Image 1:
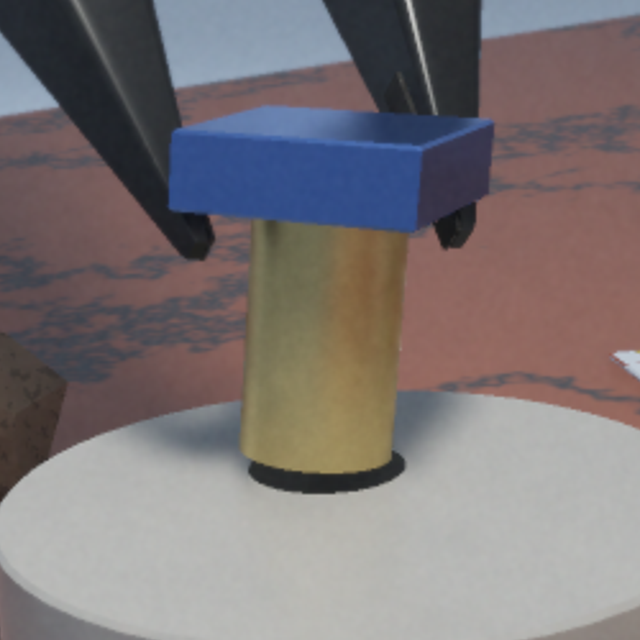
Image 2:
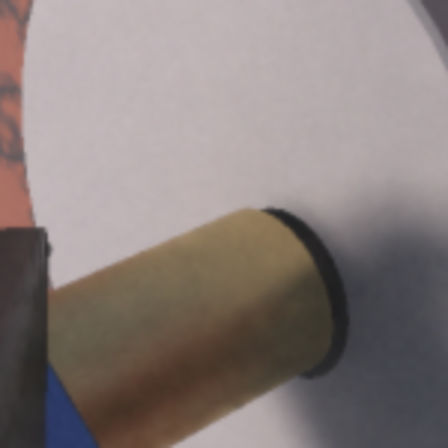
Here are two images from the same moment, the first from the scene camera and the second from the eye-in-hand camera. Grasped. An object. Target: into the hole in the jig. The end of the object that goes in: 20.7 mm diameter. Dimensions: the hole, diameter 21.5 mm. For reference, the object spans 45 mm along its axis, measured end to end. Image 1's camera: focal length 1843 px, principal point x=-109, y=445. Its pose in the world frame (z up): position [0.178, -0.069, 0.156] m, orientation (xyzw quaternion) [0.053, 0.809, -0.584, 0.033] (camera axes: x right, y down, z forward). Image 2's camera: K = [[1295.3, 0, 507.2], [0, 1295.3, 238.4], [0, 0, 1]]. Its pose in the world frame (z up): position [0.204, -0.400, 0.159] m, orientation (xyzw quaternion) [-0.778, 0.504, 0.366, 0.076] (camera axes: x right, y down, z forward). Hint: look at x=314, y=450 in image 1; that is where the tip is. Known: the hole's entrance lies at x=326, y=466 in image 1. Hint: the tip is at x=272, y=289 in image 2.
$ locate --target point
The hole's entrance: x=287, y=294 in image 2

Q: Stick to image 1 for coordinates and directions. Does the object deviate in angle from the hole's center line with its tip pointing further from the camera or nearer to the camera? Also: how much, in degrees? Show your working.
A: If it were straight, the object would be seen about 70° from end-on
It's seen about 73° from end-on
Its tail end leans 73 - 70 = 3° further from the camera, so its tip points nearer to the camera
Final answer: 3° nearer

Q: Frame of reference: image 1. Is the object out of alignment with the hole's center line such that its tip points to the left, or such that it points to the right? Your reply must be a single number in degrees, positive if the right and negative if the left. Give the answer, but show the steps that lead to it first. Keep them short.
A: Tip at x=314, y=450
30 mm back along its center line: x=329, y=236
If it were straight, that would be at x=305, y=239
The difference has a component of 24.1 px to the right
At about 7.68 px/mm, that's 24.1 / 7.68 = 3.1 mm
Its tail end leans asin(3.1 / 30) = 6° that way, so its tip points to the left
Final answer: -6
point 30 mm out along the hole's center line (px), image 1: x=317, y=256
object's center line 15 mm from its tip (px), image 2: x=168, y=341
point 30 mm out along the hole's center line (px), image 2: x=65, y=376
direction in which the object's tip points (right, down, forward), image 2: [0.65, -0.36, 0.67]
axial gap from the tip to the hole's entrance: 2.5 mm
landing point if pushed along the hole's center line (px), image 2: x=289, y=283
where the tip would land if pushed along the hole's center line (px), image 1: x=315, y=467
